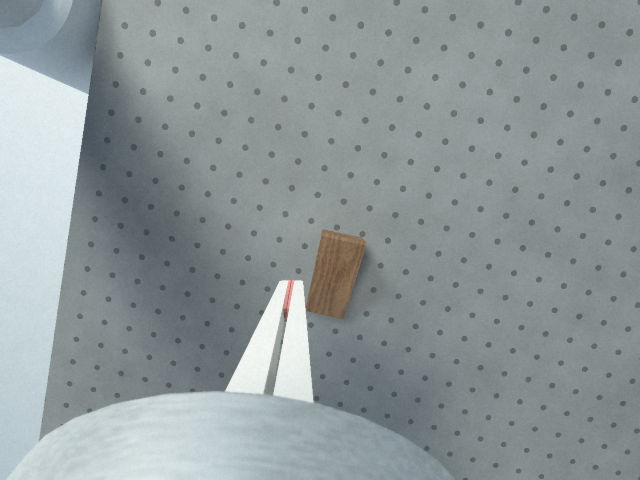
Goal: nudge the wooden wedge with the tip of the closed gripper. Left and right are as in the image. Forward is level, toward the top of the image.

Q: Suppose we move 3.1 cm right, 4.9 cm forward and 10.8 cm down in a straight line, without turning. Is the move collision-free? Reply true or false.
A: false
